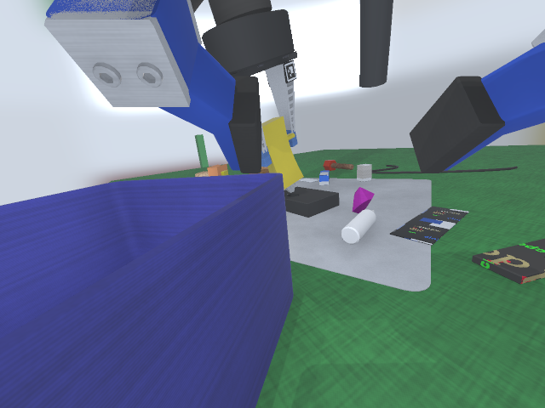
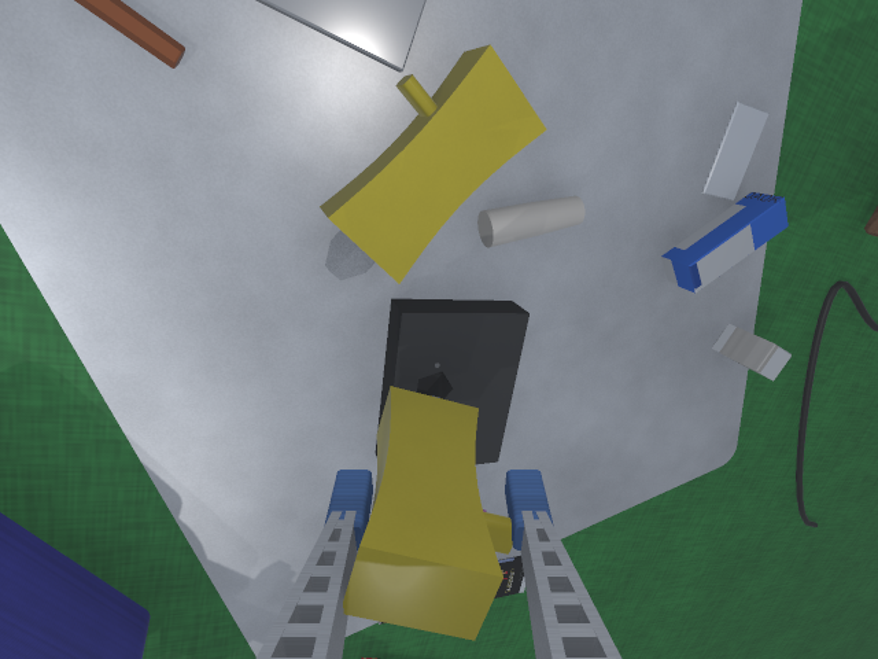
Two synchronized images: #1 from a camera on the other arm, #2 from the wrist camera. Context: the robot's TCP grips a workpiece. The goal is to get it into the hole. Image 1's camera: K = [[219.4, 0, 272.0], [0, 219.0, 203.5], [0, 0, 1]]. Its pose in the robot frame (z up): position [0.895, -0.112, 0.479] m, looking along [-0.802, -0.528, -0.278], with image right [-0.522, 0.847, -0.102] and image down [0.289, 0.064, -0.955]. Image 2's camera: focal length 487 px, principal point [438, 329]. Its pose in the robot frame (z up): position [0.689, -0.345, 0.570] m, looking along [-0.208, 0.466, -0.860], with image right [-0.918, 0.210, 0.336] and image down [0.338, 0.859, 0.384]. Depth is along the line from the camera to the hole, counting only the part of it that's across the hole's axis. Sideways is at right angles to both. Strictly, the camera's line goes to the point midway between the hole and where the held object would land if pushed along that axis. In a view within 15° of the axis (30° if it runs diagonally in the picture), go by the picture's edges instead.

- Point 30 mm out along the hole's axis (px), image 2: [461, 432]
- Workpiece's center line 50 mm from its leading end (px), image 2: [424, 491]
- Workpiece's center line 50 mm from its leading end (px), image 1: [277, 153]
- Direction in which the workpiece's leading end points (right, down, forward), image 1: [0.36, 0.81, 0.46]
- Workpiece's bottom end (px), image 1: [291, 191]
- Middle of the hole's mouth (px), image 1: [293, 195]
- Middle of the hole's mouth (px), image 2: [433, 389]
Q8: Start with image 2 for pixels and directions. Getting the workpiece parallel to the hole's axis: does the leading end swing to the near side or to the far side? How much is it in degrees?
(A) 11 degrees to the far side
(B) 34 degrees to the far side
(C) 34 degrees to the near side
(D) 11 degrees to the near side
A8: D
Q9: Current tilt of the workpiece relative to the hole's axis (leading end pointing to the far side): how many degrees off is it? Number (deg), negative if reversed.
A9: +11
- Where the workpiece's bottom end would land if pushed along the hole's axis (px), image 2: [422, 395]
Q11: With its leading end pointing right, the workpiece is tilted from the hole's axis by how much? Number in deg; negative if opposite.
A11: +16
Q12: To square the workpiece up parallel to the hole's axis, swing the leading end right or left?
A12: Left
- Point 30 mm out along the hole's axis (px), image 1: [291, 171]
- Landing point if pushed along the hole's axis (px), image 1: [292, 196]
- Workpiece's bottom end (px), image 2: [427, 403]
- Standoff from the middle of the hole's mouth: 6.2 mm
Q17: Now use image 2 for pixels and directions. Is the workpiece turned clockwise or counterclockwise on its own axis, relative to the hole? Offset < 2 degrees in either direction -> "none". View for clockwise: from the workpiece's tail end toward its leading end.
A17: Clockwise
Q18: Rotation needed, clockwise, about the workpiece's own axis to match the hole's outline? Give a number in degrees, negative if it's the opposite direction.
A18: -8
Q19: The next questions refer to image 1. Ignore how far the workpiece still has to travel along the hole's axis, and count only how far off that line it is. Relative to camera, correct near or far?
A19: Far
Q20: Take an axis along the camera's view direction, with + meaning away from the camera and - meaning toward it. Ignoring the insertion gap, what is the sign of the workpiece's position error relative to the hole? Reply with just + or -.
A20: -
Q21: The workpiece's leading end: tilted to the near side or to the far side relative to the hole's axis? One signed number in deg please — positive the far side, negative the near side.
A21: +14
